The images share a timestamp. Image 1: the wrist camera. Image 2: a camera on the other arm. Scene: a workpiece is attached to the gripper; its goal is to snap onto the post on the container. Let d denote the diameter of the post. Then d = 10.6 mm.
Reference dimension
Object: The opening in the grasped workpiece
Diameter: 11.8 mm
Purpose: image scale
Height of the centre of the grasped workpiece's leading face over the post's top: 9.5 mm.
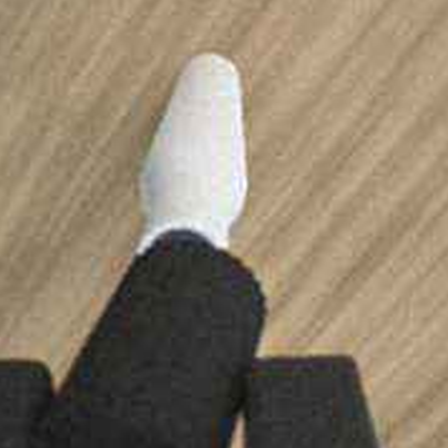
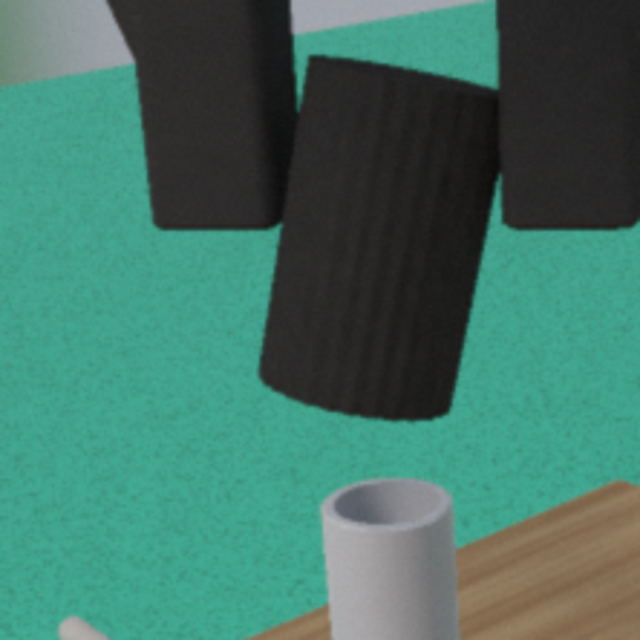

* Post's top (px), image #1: x=181, y=262
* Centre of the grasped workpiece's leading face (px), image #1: x=194, y=300
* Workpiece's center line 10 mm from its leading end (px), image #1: x=167, y=365
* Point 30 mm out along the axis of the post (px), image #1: x=158, y=430
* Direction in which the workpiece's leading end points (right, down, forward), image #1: [0.19, -0.54, 0.82]
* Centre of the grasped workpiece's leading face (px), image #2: x=354, y=390
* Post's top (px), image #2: x=386, y=502
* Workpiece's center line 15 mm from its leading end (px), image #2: x=389, y=198
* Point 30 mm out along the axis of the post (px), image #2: x=361, y=123
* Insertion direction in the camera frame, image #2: [0.06, 0.89, 0.45]
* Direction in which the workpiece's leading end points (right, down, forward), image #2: [-0.18, 0.92, 0.36]
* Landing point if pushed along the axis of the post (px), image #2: x=362, y=502
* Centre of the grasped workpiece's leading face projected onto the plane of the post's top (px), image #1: x=198, y=260

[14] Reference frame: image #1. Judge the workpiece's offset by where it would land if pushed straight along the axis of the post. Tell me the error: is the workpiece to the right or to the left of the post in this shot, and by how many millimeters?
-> To the right, 1.9 millimeters

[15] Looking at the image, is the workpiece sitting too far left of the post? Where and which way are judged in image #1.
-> No

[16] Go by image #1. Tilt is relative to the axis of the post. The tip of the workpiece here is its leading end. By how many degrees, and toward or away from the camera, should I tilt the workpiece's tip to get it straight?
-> 10 degrees, away from the camera.

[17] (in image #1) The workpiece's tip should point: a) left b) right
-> a

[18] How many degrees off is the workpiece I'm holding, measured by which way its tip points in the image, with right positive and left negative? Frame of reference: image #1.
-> 11°

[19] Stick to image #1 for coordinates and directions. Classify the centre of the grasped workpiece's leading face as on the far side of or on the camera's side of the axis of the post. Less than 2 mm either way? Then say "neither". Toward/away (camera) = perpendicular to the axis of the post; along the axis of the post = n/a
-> neither
